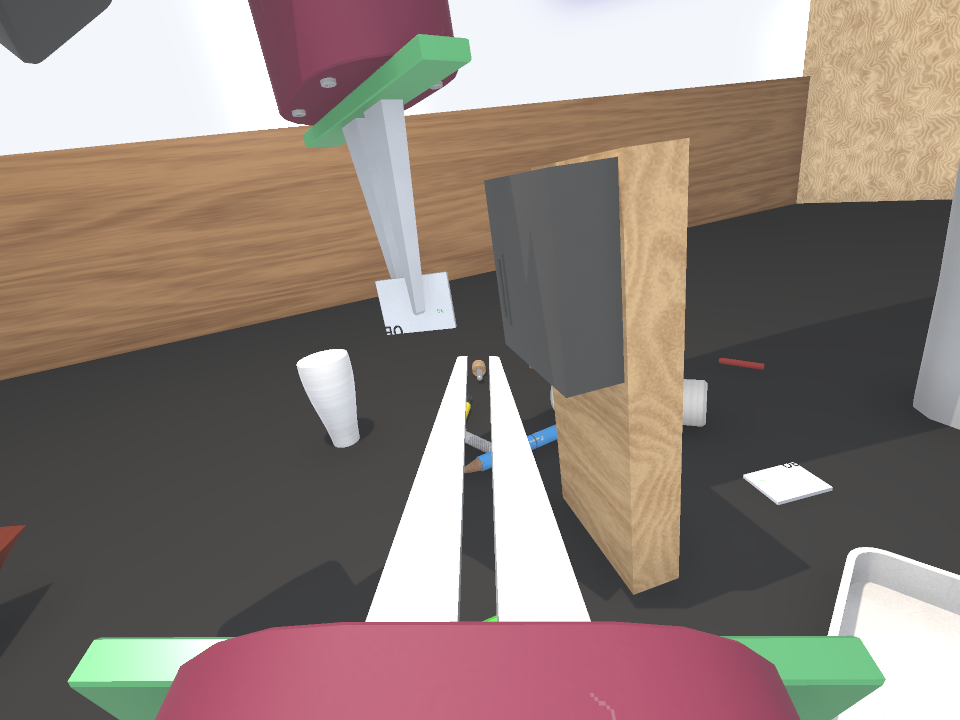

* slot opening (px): (502, 289)
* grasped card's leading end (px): (451, 300)
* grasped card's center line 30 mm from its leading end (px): (386, 307)
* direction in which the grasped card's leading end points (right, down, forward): [0.97, -0.08, -0.23]
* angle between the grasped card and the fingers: 89 deg
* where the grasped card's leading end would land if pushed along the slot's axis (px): (502, 289)
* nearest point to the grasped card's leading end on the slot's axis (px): (451, 299)
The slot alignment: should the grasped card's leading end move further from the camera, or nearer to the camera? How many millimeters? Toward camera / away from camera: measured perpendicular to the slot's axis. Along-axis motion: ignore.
nearer, 0.3 mm
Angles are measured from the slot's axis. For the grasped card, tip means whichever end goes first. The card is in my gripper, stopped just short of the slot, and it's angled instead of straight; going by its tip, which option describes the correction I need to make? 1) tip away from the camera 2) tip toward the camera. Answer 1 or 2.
1
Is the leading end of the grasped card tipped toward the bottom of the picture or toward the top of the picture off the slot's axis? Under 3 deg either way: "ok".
down
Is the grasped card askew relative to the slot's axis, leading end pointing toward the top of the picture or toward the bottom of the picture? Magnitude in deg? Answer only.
down, 5 deg
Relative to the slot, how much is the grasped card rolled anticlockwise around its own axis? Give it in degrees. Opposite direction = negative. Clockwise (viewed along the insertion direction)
3
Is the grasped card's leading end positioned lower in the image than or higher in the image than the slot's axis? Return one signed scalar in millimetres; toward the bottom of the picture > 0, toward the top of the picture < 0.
0.2
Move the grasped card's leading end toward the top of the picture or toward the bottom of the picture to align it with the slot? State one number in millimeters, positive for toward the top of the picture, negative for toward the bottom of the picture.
0.2
